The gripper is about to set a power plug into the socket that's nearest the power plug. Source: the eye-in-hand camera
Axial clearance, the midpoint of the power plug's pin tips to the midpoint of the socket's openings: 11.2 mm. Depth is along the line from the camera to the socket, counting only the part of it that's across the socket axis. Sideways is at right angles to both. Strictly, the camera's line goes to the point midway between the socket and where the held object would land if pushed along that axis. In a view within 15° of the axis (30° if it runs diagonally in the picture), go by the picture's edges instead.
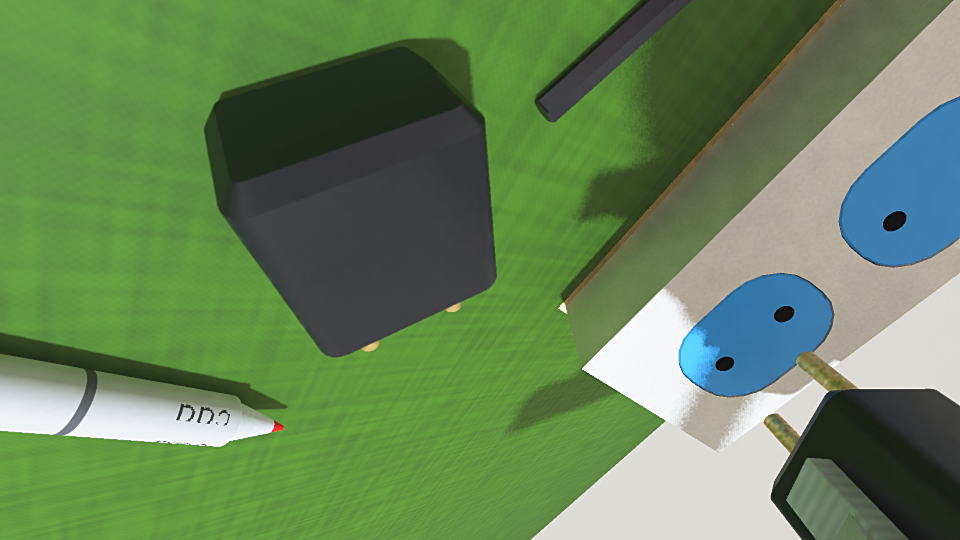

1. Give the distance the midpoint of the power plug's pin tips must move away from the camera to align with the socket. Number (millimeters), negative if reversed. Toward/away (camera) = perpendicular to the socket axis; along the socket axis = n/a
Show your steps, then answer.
Tip at (786, 389), socket at (753, 339)
Gap along the axis ≈ 11.2 mm
Pushed straight in, it lands at (761, 360)
Its miss has a component of 21.6 px away from the camera
Scale that way ≈ 3.07 px/mm
Offset = 21.6 / 3.07 = 7.0 mm
Answer: -7.0
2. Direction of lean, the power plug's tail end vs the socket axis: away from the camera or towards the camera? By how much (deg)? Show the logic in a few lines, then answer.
If it were straight, the power plug would be seen about 50° from end-on
It's seen about 57° from end-on
Its tail end leans 57 - 50 = 7° away from the camera, so its tip points towards the camera
Answer: 7 degrees away
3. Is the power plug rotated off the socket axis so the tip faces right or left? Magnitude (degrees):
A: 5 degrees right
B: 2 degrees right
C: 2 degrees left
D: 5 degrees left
D
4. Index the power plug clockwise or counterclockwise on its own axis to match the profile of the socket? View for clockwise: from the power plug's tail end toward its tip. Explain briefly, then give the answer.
Across its tip, its midline runs from (767, 424) to (807, 350)
Matched to the socket, that would run from (749, 420) to (825, 355)
So it's rolled about 29° counterclockwise
Answer: clockwise
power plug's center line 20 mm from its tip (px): (860, 458)
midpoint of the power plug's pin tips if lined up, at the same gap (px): (778, 367)
